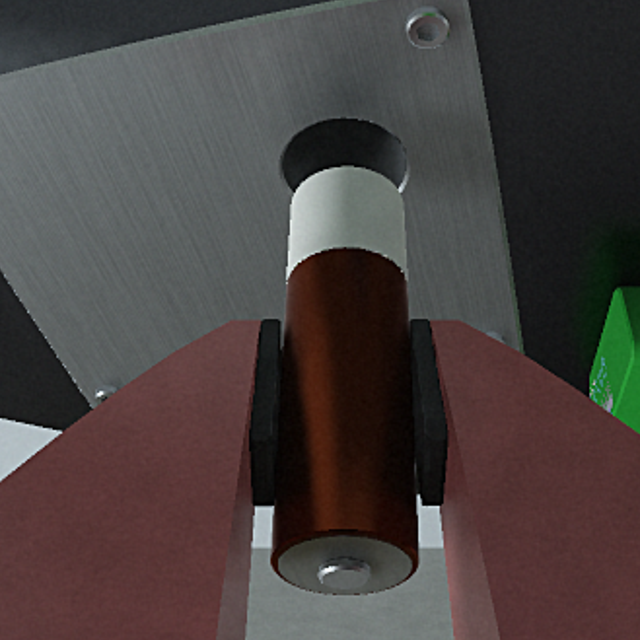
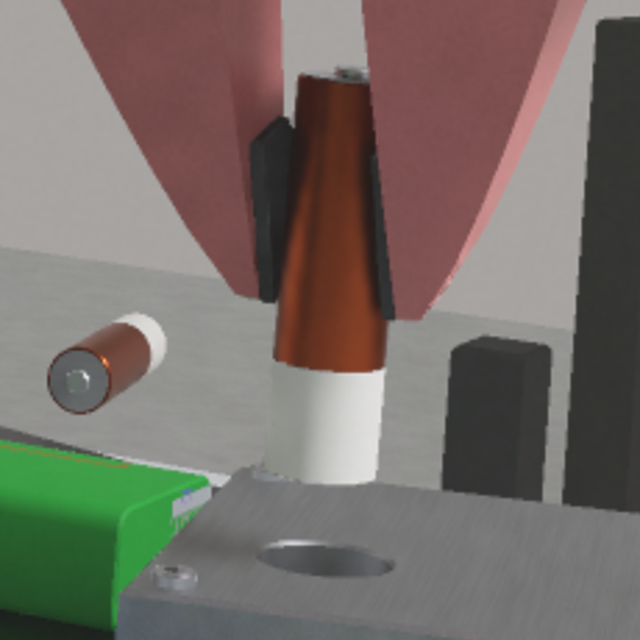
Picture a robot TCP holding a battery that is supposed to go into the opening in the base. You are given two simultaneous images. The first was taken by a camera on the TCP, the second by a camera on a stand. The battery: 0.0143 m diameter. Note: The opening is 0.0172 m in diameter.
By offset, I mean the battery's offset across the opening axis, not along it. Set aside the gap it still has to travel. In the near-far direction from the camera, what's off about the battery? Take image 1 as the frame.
It's too near the camera.
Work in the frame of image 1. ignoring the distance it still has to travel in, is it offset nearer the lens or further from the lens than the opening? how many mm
nearer the lens, 4 mm
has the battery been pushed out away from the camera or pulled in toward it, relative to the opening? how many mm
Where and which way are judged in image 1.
pulled in toward the camera, 4 mm
